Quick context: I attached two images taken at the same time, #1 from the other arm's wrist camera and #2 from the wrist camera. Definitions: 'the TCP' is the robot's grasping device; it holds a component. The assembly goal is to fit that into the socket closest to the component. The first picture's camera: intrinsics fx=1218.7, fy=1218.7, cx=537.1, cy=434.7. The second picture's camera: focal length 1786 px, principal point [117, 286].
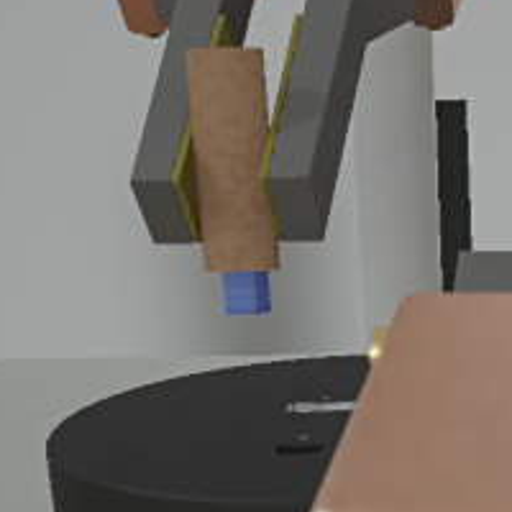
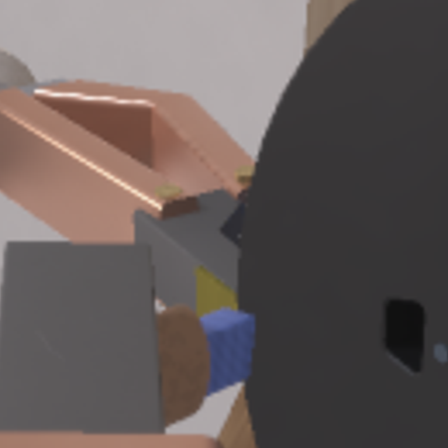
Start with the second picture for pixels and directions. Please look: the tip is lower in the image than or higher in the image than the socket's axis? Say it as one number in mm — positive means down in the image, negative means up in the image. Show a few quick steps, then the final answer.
Tip at [236, 338], socket at [402, 333]
Gap along the axis ≈ 23.2 mm
Pushed straight in, it lands at [401, 274]
Its miss has a component of 55.3 px up in the image
Scale that way ≈ 9.45 px/mm
Offset = 55.3 / 9.45 = 5.9 mm
=> -5.9
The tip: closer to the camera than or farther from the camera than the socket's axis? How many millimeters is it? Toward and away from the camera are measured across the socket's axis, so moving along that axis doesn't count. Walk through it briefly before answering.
The second picture: tip at [236, 338], socket at [402, 333]
The first picture: tip at [245, 313], socket at [299, 448]
Let g be the gap along the axis, d the offset away from the second picture's camera, and s the offset downward in the second picture
s ≈ -5.9 mm
In the second picture it looks 15.0 mm out along the axis: 0.75 g + 0.67 d + 0.01 s = 15.0
In the first picture it looks 22.5 mm out along the axis: 0.96 g - 0.24 d + 0.11 s = 22.5
Solving: g = 23.2 mm, d = -3.5 mm
=> closer, 3.5 mm
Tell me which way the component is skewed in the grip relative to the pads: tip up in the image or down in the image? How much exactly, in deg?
0 degrees
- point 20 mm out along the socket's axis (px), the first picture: [289, 331]
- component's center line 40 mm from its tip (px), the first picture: [224, 55]
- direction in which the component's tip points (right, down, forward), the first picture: [0.03, 0.97, 0.23]
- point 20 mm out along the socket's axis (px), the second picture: [264, 391]
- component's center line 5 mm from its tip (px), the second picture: [199, 354]
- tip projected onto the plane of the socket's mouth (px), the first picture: [257, 451]
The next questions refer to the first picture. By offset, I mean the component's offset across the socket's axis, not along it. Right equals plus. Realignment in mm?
6.7 mm
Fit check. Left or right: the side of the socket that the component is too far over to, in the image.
Left
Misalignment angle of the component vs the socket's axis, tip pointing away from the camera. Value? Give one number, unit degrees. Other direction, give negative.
-2
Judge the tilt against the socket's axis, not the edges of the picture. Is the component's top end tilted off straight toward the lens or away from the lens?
Away from the lens, 2 degrees.
